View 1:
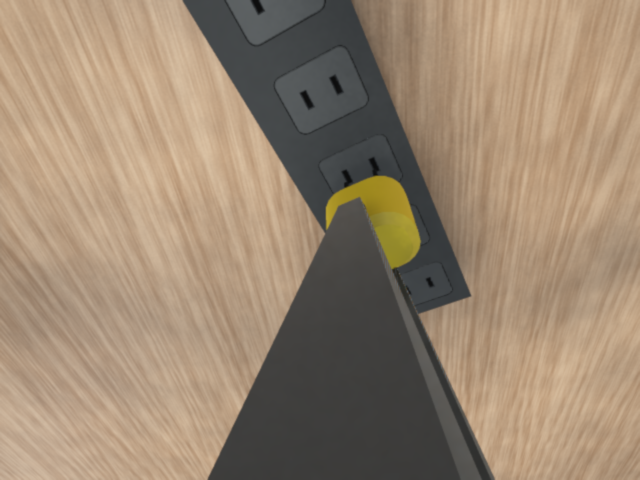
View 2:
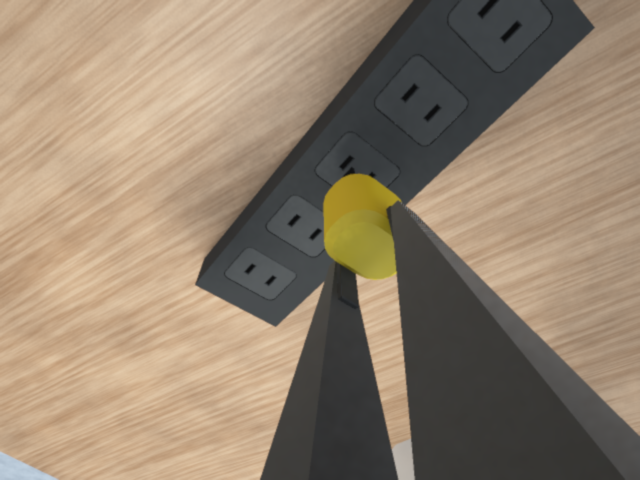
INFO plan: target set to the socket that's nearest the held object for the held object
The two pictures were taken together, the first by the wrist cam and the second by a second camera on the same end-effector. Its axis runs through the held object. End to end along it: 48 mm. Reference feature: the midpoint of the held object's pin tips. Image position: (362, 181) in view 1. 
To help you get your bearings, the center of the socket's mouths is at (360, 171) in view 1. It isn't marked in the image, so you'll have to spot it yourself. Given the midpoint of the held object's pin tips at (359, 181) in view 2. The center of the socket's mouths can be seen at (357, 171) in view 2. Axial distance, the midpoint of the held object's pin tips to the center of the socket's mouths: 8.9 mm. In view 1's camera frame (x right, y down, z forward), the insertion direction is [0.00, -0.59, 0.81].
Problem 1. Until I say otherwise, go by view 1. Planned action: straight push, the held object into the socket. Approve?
Yes. It's lined up and straight, so slide it straight in.
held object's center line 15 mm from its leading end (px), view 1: (365, 200)
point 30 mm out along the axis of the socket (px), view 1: (367, 207)
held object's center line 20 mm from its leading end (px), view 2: (363, 206)
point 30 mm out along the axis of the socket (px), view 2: (363, 208)
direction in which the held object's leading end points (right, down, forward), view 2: [0.00, -0.59, 0.81]
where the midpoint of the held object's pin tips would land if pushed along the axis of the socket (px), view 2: (357, 171)
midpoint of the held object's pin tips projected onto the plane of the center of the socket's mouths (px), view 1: (360, 171)
